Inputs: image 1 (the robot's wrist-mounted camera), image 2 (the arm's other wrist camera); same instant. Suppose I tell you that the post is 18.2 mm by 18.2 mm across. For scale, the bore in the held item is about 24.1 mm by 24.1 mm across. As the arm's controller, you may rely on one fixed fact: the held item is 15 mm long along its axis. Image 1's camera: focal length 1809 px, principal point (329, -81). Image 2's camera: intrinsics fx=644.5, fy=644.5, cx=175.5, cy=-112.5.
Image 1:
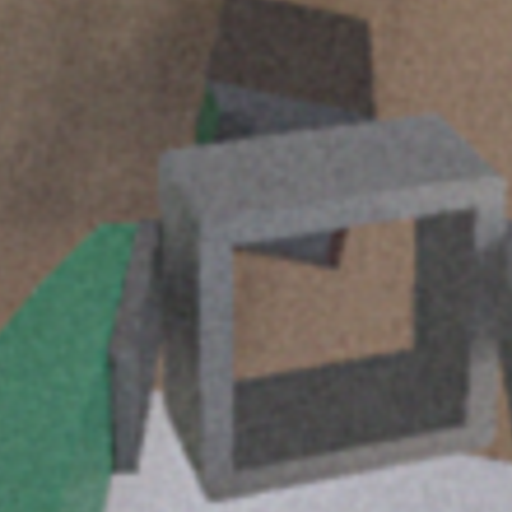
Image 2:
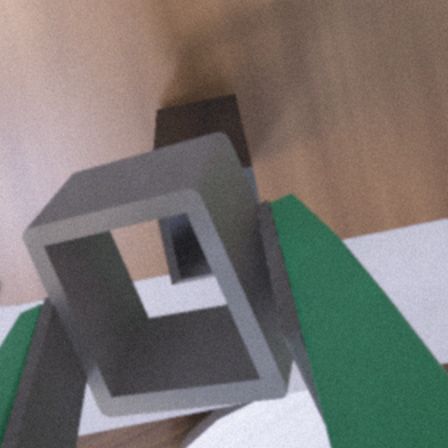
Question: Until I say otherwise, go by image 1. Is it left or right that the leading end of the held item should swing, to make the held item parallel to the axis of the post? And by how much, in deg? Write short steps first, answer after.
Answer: Leading end at (304, 264)
10 mm back along its center line: (336, 313)
If it were straight, that would be at (302, 310)
The difference has a component of 34.2 px right
At about 10.32 px/mm, that's 34.2 / 10.32 = 3.3 mm
Its back end leans asin(3.3 / 10) = 19° that way, so its leading end points left
Answer: right, 19 degrees

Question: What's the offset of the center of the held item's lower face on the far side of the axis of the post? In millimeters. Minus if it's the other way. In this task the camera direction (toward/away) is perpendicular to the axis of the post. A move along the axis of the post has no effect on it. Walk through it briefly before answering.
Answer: Image 1: leading end at (304, 264), post at (273, 185)
Image 2: leading end at (181, 238), post at (212, 233)
Let g be the gap along the axis, d the offset away from image 1's camera, and s the offset to the right in image 1
s ≈ 3.6 mm
In image 1 it looks 7.8 mm out along the axis: 0.4 g + 0.92 d - 0.02 s = 7.8
In image 2 it looks 0.3 mm out along the axis: 0.53 g - 0.81 d + 0.24 s = 0.3
Solving: g = 7.2 mm, d = 5.4 mm
Answer: 5.4

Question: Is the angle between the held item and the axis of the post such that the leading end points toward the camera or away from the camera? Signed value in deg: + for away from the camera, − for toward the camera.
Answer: -3

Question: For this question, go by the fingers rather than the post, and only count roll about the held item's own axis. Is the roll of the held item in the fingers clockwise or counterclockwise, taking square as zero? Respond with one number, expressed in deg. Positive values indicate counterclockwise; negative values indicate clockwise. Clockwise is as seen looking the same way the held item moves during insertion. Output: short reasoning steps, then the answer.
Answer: Across its leading end, its midline runs from (160, 288) to (440, 242)
Square in the fingers, that would run from (160, 289) to (440, 241)
So it's rolled about 1° clockwise
Answer: -1

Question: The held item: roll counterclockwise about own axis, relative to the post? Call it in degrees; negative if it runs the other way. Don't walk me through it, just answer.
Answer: 13

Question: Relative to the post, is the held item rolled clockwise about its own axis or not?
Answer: no

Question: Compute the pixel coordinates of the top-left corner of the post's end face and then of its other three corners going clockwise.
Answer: (221, 109), (354, 137), (324, 259), (193, 232)

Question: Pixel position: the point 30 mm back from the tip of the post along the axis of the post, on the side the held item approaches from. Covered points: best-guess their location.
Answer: (263, 319)

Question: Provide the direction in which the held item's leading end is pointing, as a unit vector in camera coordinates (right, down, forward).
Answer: [-0.33, -0.30, 0.90]

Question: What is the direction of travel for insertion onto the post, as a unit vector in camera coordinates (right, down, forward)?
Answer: [0.00, -0.26, 0.97]

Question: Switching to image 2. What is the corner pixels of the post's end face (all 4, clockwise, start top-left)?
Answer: (163, 202), (244, 185), (261, 263), (180, 280)

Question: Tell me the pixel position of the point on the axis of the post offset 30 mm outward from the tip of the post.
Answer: (225, 377)

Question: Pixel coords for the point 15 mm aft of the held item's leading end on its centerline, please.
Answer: (147, 309)

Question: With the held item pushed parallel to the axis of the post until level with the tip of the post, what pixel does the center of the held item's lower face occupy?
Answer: (181, 212)

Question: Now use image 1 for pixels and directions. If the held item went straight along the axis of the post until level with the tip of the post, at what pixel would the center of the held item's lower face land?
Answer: (305, 234)
